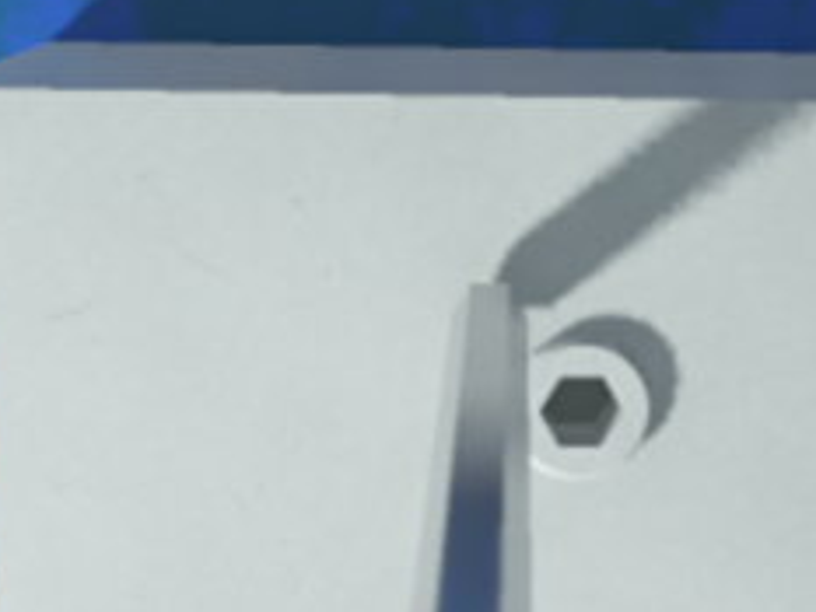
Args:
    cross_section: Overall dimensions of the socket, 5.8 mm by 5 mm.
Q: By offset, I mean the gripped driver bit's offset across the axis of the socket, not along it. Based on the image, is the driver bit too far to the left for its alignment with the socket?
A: Yes
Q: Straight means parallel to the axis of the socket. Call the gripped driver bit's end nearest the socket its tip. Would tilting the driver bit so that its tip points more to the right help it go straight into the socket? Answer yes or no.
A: no
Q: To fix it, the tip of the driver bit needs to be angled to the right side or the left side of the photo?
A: It needs to be angled to the left side.
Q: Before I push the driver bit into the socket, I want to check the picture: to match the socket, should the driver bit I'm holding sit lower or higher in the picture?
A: lower
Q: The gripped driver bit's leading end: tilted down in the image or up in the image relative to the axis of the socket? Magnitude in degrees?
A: up, 2°
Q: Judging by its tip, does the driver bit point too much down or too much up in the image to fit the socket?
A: up
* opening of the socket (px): (580, 411)
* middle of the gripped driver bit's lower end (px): (489, 314)
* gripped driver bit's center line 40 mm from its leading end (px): (475, 539)
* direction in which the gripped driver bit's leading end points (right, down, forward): [0.03, -0.46, 0.89]
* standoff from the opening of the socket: 0 mm
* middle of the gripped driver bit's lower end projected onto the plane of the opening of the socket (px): (489, 314)
